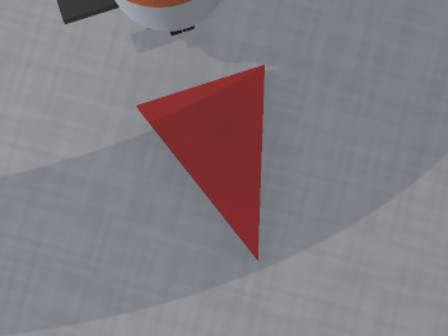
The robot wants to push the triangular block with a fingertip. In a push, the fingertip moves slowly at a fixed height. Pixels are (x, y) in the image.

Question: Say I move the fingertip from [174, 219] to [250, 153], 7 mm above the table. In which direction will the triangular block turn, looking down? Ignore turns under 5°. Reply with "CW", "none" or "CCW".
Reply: CCW
